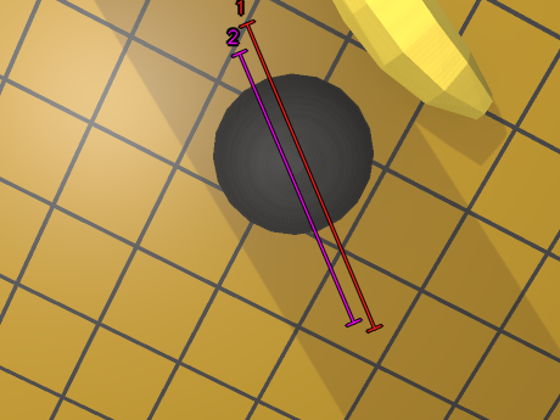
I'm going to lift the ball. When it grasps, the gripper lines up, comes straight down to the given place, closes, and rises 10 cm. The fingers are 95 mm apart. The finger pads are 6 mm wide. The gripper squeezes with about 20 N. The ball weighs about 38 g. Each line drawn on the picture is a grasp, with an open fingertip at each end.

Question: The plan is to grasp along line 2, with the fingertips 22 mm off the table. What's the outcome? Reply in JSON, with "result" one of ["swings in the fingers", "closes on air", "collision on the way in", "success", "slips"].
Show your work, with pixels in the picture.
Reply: Open fingertips: (239, 53) and (353, 322)
Way in: clear.
The fingers overlap it by 27 mm from their tips.
Width at the pads: 49 mm
Once gripped, the pads press on it head-on.
Weight: about 38 g
Center of mass: (293, 155), 3 mm horizontally from the middle of where it's gripped
The pads can hold that.
Answer: {"result": "success"}
